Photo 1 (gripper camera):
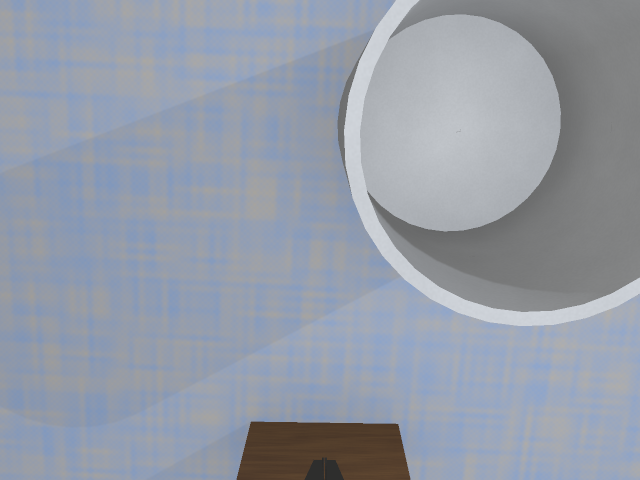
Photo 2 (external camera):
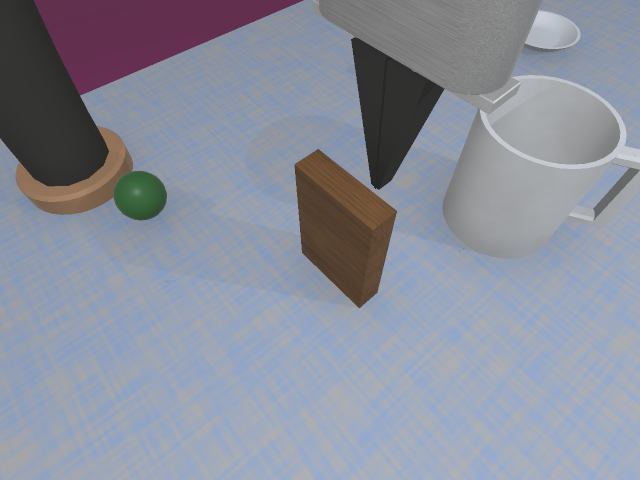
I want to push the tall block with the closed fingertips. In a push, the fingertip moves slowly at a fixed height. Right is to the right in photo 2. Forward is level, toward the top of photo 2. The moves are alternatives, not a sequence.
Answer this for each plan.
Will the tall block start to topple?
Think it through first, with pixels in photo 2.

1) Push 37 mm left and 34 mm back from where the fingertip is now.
Center of mass: (340, 235)
Path: (381, 183) to (322, 227)
The push is 74 mm up, and the edge of the base is 9 mm past the center of mass.
Tipping takes table friction over about 0.1, and most tables have more.
Answer: Yes.

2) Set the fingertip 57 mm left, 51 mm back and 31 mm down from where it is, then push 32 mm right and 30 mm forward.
Center of mass: (340, 235)
Path: (292, 278) to (342, 239)
The push is 44 mm up, and the edge of the base is 9 mm past the center of mass.
Tipping takes table friction over about 0.2, and most tables have more.
Answer: Yes.
